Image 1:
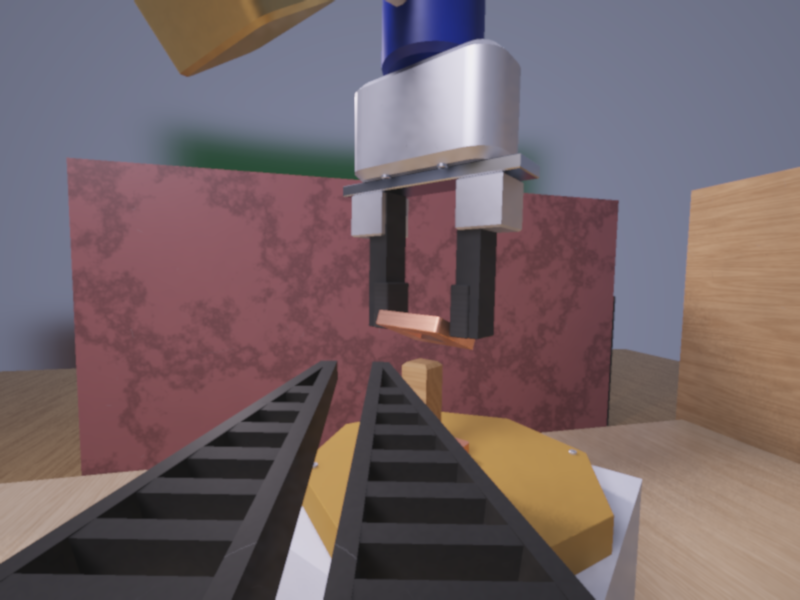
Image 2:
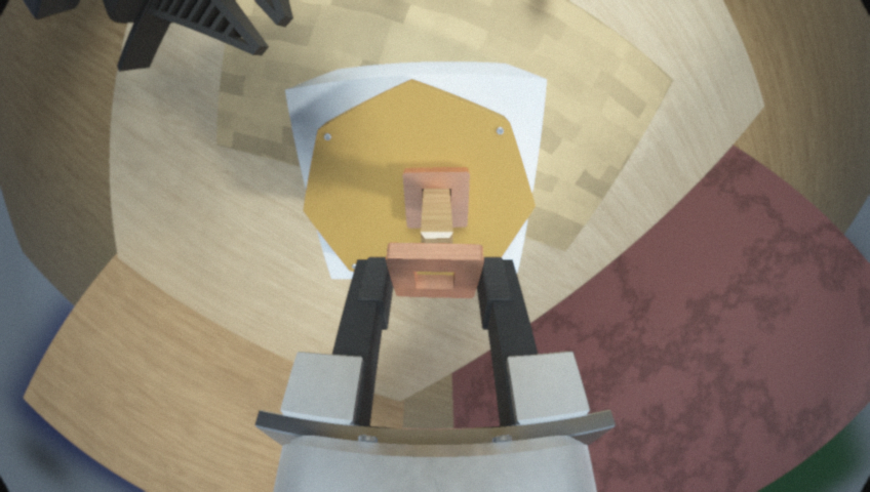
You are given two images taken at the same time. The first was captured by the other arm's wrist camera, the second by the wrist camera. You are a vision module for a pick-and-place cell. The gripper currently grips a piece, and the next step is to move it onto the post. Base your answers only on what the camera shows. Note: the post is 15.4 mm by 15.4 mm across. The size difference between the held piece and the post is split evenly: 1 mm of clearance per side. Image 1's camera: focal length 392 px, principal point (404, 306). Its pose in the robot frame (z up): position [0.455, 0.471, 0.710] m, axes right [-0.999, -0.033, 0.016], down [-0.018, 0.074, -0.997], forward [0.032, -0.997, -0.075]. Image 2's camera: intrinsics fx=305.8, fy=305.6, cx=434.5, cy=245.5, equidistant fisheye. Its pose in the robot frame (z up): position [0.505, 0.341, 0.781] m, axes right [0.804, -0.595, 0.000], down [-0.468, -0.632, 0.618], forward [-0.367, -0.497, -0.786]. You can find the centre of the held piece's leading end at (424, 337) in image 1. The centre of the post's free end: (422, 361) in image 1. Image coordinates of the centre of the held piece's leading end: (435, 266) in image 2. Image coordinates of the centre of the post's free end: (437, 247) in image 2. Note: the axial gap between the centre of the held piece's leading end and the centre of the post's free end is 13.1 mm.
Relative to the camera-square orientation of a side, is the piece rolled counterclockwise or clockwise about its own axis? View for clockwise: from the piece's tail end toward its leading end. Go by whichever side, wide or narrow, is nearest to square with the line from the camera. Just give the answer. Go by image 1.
Clockwise
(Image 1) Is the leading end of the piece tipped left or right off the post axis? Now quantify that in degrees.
13° left
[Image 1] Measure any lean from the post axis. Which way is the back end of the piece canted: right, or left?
It's canted right.
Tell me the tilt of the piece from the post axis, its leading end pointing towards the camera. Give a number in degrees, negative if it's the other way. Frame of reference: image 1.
+15
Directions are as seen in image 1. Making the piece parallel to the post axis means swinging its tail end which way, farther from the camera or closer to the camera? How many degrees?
15° closer
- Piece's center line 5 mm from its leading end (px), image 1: (427, 327)
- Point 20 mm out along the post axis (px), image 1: (423, 323)
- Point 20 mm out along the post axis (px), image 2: (437, 276)
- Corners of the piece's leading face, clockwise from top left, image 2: (387, 242), (483, 243), (473, 284), (397, 283)
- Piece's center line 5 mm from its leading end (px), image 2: (434, 275)
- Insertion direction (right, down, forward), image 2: [0.00, -0.62, 0.79]
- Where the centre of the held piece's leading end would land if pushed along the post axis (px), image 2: (435, 248)
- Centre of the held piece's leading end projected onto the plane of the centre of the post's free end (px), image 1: (424, 361)
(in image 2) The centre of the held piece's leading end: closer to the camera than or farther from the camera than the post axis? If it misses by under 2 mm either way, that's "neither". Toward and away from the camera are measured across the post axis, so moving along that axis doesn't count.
neither
